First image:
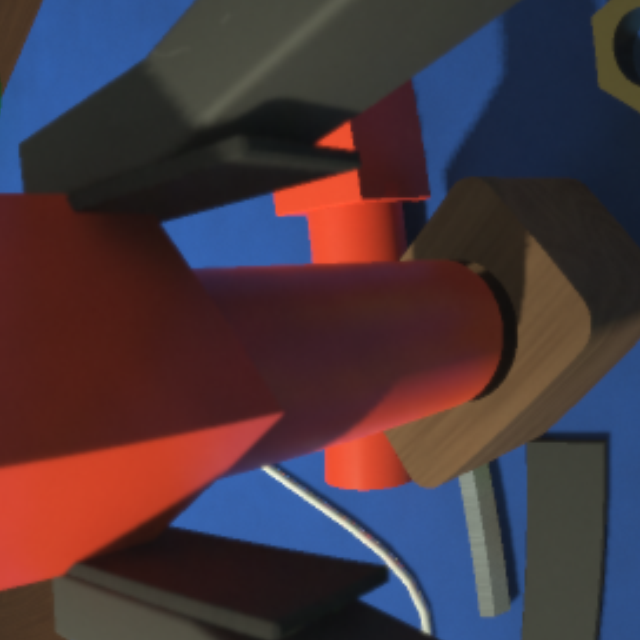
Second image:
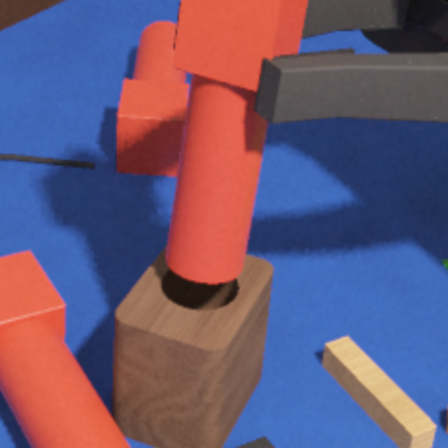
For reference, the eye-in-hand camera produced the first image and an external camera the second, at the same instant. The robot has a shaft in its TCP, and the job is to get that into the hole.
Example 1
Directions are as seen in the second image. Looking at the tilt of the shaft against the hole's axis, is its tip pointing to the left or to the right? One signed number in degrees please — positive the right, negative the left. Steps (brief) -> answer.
Tip at (204, 261)
50 mm back along its center line: (225, 132)
If it were straight, that would be at (214, 137)
The difference has a component of 10.3 px to the right
At about 3.04 px/mm, that's 10.3 / 3.04 = 3.4 mm
Its rear end leans asin(3.4 / 50) = 4° that way, so its tip points to the left
=> -4

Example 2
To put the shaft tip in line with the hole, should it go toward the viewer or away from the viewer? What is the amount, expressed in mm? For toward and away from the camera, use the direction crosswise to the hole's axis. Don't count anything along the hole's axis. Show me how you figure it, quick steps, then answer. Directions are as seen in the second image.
The second image: tip at (204, 261), hole at (200, 285)
The first image: tip at (439, 333), hole at (459, 331)
Let g be the gap along the axis, d the offset away from the second image's camera, and s the offset to the right in the second image
s ≈ 0.8 mm
In the second image it looks 8.3 mm out along the axis: 0.79 g + 0.61 d = 8.3
In the first image it looks 4.0 mm out along the axis: 0.55 g - 0.55 d - 0.63 s = 4.0
Solving: g = 9.5 mm, d = 1.3 mm
=> 1.3 mm toward

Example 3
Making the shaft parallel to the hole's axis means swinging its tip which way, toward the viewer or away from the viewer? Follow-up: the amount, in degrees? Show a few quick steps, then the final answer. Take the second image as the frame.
If it were straight, the shaft would be seen about 54° from end-on
It's seen about 59° from end-on
Its rear end leans 59 - 54 = 5° away from the viewer, so its tip points toward the viewer
=> 5 degrees away
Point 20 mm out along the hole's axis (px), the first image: (401, 345)
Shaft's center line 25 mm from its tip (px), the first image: (369, 346)
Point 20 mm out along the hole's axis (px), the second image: (203, 238)
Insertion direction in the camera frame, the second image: [-0.08, 0.88, 0.47]
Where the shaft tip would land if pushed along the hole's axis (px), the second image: (202, 283)
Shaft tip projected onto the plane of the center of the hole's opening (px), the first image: (465, 327)
